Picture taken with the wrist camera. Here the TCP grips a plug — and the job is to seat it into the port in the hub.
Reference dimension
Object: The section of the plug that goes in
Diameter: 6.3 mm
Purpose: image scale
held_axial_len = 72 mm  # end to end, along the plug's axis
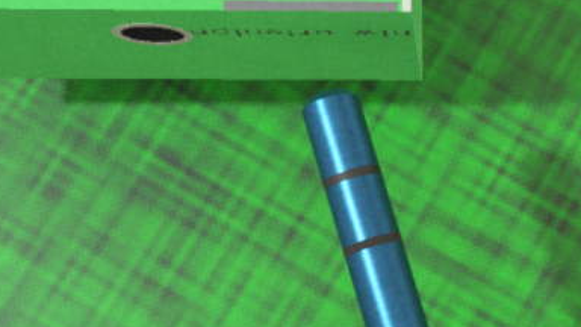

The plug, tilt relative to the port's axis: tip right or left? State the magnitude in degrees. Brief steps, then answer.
Tip at [327, 95]
20 mm back along its center line: [380, 272]
If it were straight, that would be at [323, 281]
The difference has a component of 55.9 px right
At about 9.53 px/mm, that's 55.9 / 9.53 = 5.9 mm
Its back end leans asin(5.9 / 20) = 17° that way, so its tip points left
Answer: Left, 17°
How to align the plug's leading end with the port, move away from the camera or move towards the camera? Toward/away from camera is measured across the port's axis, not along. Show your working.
Tip at [327, 95], port at [152, 34]
Gap along the axis ≈ 7.1 mm
Pushed straight in, it lands at [328, 32]
Its miss has a component of 12.0 px towards the camera
Scale that way ≈ 2.43 px/mm
Offset = 12.0 / 2.43 = 4.9 mm
Answer: Away
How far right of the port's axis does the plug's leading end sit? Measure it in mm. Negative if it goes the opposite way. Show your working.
Tip at [327, 95], port at [152, 34]
Gap along the axis ≈ 7.1 mm
Pushed straight in, it lands at [328, 32]
Its miss has a component of 175.7 px right
Scale that way ≈ 9.42 px/mm
Offset = 175.7 / 9.42 = 18.7 mm
Answer: 18.7
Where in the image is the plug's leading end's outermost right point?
[347, 90]
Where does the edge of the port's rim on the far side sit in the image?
[154, 42]
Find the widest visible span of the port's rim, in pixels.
64 px
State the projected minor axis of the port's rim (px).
16 px
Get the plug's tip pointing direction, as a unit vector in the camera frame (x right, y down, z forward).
[-0.30, -0.94, 0.14]
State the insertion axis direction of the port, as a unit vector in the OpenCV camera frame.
[-0.01, -0.99, 0.16]
